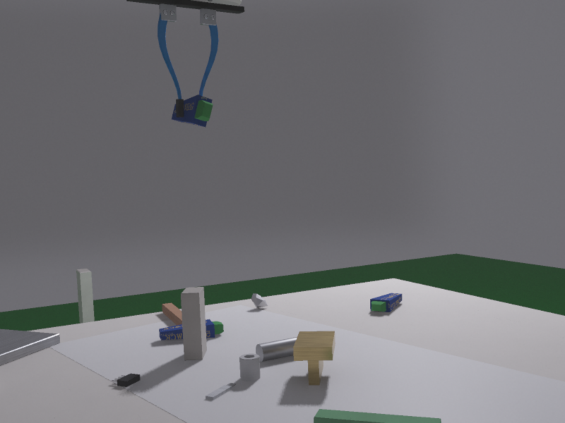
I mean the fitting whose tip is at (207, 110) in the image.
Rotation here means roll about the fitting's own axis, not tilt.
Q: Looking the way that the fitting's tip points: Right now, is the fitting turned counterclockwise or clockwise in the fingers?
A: Counterclockwise
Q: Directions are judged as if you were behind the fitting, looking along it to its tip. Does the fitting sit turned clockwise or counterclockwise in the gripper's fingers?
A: Counterclockwise
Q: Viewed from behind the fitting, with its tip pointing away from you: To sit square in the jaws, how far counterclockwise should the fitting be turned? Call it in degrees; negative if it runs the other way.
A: -16.1
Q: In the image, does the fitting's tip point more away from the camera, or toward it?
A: Toward
